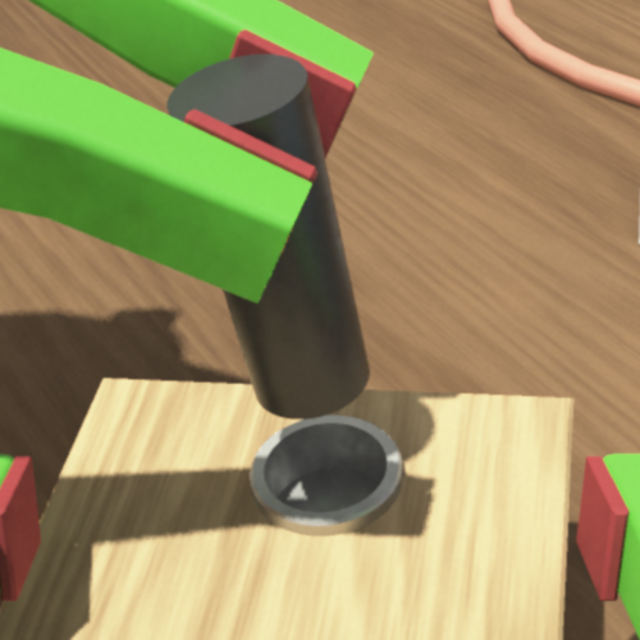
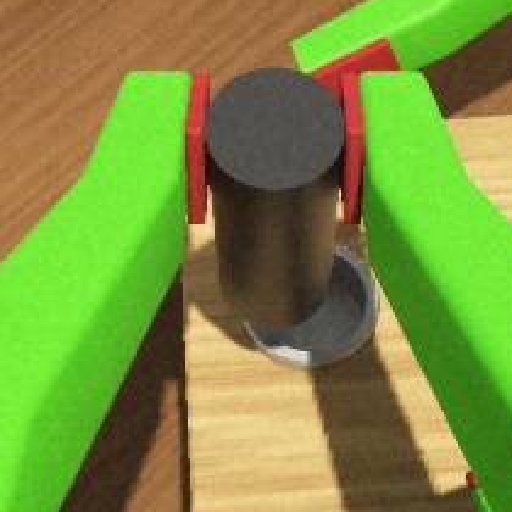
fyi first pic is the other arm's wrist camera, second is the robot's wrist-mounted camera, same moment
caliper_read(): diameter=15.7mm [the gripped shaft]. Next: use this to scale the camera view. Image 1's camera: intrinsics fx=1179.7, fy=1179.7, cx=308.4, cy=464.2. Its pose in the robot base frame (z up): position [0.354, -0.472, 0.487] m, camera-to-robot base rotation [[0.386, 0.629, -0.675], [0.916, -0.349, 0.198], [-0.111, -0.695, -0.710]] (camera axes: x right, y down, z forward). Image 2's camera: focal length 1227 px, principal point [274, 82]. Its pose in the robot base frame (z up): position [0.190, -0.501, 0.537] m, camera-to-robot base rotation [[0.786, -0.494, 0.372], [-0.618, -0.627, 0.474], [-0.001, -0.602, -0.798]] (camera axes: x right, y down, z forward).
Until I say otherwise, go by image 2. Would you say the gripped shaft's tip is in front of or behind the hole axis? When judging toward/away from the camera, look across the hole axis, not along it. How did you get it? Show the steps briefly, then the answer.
Image 2: tip at [274, 275], hole at [310, 298]
Image 1: tip at [311, 379], hole at [325, 466]
Let g be the gap along the axis, d the offset away from image 2's camera, and s the offset to the right in image 2
s ≈ -5.2 mm
In image 2 it looks 2.9 mm out along the axis: 0.46 g + 0.89 d + 0.03 s = 2.9
In image 1 it looks 11.7 mm out along the axis: 0.7 g - 0.27 d - 0.66 s = 11.7
Solving: g = 11.0 mm, d = -2.2 mm
=> in front

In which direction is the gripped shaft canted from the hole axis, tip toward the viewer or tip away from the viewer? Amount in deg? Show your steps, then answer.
If it were straight, the gripped shaft would be seen about 28° from end-on
It's seen about 23° from end-on
Its back end leans 28 - 23 = 5° toward the viewer, so its tip points away from the viewer
=> away, 5°
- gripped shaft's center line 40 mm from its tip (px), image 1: [241, 106]
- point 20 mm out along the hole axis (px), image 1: [308, 354]
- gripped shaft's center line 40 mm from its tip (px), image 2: [274, 135]
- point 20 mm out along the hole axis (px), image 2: [313, 230]
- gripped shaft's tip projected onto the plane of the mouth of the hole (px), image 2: [274, 311]
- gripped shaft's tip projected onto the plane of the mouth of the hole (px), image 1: [320, 437]

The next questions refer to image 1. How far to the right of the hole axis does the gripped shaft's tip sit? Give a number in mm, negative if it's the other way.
-0.1

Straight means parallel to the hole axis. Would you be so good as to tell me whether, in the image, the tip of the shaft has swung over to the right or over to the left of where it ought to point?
It has swung 5° over to the right.

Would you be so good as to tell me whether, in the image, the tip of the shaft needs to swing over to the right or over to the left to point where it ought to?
It needs to swing 5° over to the left.
